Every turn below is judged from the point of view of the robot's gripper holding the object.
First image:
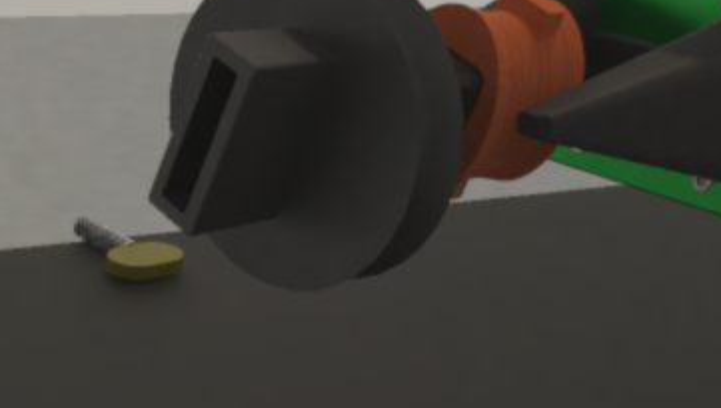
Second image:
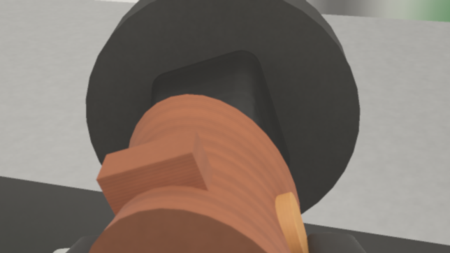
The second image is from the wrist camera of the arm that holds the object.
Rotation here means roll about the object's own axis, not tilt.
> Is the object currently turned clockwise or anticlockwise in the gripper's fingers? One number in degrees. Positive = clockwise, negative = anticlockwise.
-17

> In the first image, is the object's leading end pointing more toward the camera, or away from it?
Toward
